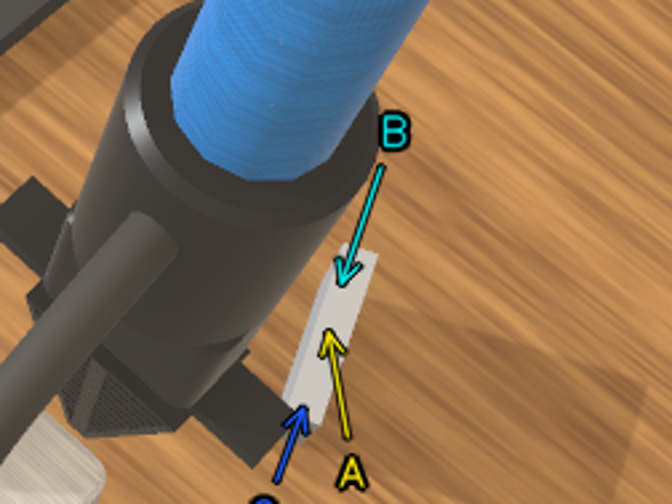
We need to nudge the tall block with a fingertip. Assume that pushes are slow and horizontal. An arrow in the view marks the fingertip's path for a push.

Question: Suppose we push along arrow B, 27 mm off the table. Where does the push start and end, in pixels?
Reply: From [381, 167] to [341, 282]

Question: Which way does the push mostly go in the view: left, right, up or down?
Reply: down

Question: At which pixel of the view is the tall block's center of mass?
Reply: [320, 349]

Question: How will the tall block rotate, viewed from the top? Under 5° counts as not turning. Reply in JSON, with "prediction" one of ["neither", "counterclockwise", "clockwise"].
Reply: {"prediction": "neither"}
